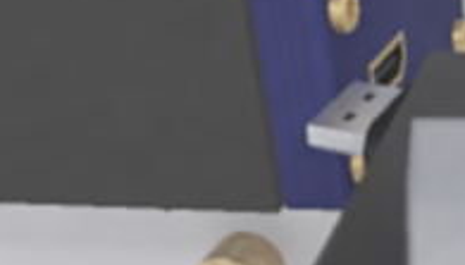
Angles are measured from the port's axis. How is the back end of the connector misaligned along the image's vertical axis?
Tilted down
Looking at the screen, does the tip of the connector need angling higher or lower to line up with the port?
Lower
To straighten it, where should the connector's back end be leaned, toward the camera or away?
It should be leaned away from the camera.
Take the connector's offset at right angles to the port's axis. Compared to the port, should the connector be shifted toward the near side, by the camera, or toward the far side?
Toward the far side, 26 mm.
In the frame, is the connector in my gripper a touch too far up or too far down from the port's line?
down
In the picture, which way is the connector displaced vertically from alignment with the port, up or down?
Down
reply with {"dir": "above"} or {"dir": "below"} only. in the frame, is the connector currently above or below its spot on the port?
{"dir": "below"}
